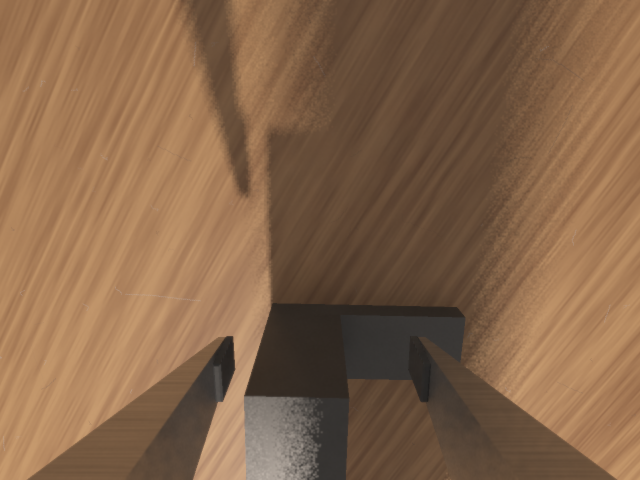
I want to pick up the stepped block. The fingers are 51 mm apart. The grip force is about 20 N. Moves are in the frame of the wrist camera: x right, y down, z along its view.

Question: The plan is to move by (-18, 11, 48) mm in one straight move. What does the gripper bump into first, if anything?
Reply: The stepped block
